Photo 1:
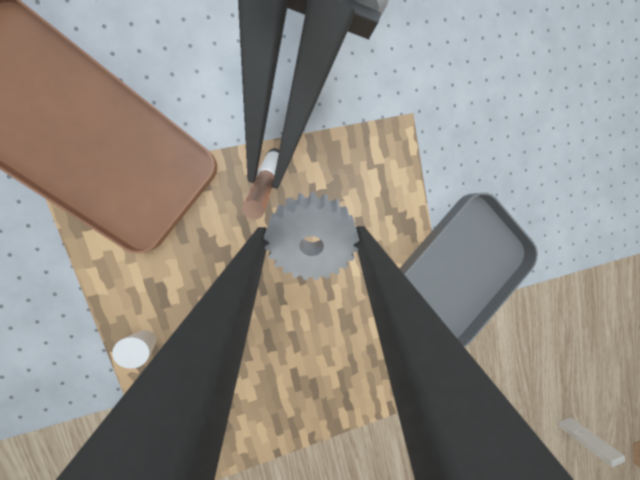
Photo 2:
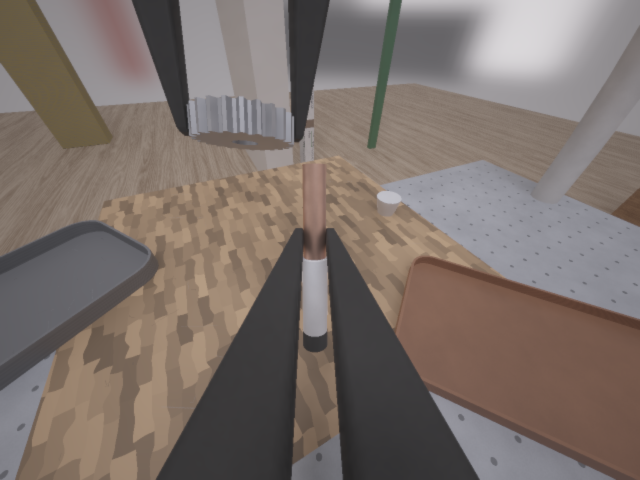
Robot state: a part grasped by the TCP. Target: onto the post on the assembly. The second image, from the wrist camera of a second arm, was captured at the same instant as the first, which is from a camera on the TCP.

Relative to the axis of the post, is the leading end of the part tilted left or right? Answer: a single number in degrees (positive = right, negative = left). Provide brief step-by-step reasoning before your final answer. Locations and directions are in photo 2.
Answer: Leading end at (245, 142)
10 mm back along its center line: (244, 120)
If it were straight, that would be at (243, 120)
The difference has a component of 0.7 px right
At about 2.14 px/mm, that's 0.7 / 2.14 = 0.3 mm
Its back end leans asin(0.3 / 10) = 2° that way, so its leading end points left
Final answer: -2
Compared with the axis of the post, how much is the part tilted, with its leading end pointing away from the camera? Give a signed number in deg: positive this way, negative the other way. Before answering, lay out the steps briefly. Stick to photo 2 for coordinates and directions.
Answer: Leading end at (245, 142)
10 mm back along its center line: (244, 120)
If it were straight, that would be at (243, 120)
The difference has a component of 0.1 px towards the camera
At about 0.67 px/mm, that's 0.1 / 0.67 = 0.1 mm
Its back end leans asin(0.1 / 10) = 1° that way, so its leading end points away from the camera
Final answer: +1
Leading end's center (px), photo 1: (312, 232)
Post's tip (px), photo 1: (253, 210)
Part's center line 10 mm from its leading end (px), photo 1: (311, 243)
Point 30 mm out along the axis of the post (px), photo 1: (240, 241)
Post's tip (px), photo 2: (314, 164)
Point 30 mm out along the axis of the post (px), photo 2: (313, 99)
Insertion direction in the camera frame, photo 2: [0.00, 0.98, 0.21]
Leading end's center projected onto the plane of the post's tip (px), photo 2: (246, 164)
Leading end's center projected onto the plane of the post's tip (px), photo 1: (311, 223)
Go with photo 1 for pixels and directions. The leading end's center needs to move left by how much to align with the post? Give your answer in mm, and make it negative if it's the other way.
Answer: +34.2
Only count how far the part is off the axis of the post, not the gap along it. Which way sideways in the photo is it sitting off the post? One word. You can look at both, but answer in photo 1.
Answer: right
